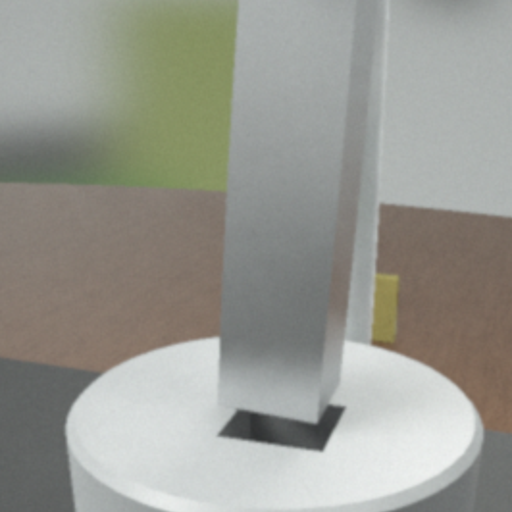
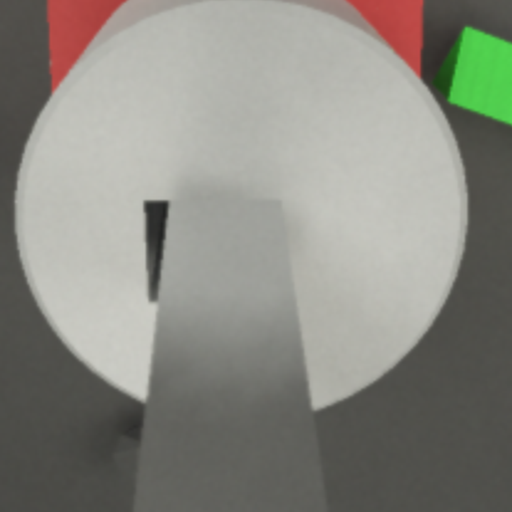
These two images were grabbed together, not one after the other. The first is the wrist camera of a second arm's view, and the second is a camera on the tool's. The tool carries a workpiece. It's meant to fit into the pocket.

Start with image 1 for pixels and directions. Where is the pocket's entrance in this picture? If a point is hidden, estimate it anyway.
(284, 420)
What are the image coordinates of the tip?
(280, 395)
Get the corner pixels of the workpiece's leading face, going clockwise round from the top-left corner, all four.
(249, 368), (339, 385), (316, 425), (217, 405)
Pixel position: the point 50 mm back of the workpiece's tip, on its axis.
(303, 104)
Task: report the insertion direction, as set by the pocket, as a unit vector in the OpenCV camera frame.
[-0.02, 0.91, 0.41]
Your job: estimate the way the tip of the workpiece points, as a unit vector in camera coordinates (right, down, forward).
[-0.07, 0.90, 0.42]
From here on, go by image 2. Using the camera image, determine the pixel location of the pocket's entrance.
(201, 252)
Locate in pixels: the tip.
(226, 248)
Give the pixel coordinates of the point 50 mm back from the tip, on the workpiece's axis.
(229, 434)
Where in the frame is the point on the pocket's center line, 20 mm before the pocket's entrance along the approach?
(198, 305)
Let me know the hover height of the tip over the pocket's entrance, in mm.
2.9 mm
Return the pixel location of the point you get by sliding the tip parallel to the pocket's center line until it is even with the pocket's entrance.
(226, 242)
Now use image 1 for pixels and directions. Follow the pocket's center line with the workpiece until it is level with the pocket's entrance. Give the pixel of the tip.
(280, 409)
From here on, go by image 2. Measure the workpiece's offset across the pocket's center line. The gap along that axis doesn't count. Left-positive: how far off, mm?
-4.0 mm
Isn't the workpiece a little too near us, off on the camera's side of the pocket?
Yes
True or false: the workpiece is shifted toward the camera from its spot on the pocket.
True
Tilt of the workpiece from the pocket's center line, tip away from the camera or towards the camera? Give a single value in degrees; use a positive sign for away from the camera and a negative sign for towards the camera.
-3.2
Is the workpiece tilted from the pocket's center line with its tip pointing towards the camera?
Yes
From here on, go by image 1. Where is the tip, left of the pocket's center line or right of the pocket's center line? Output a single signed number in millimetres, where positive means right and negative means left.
-0.6
